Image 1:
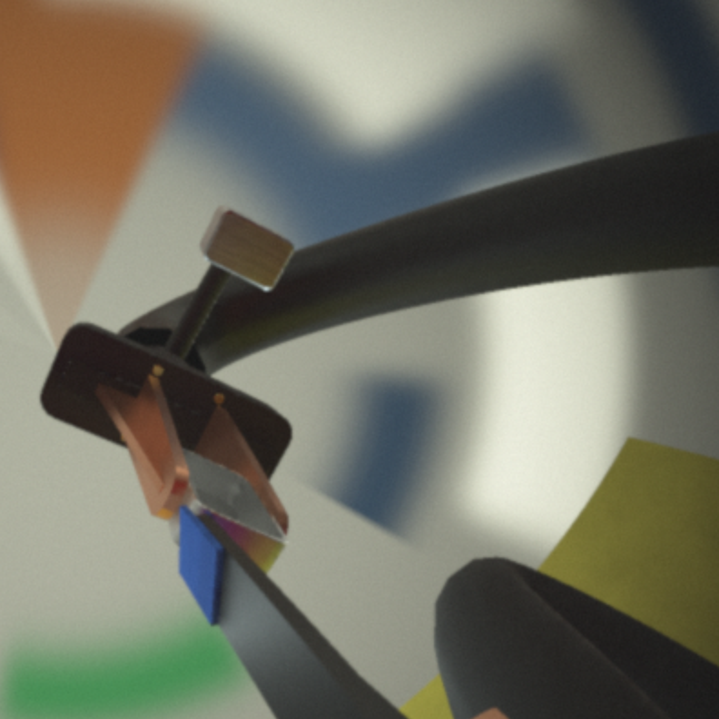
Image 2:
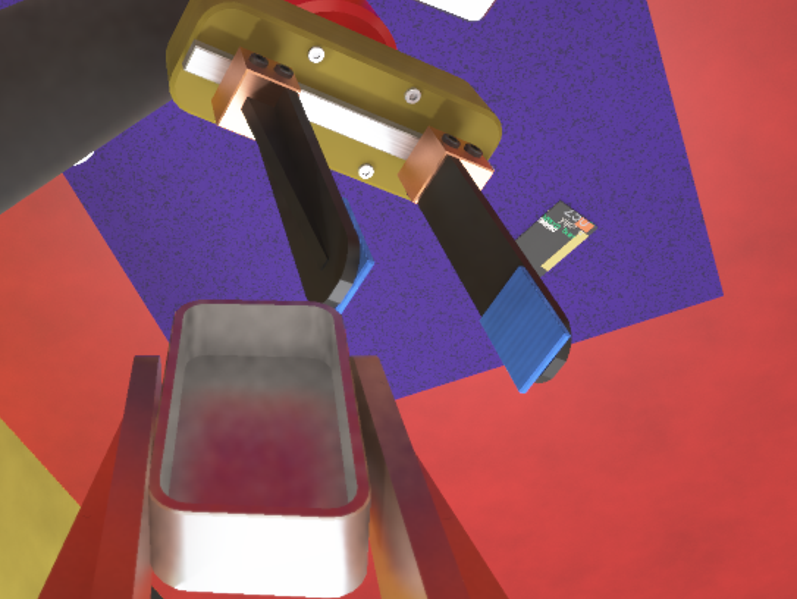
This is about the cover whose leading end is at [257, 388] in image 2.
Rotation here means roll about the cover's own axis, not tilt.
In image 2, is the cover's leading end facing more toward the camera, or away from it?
toward
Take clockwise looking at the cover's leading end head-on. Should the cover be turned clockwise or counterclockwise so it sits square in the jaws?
counterclockwise
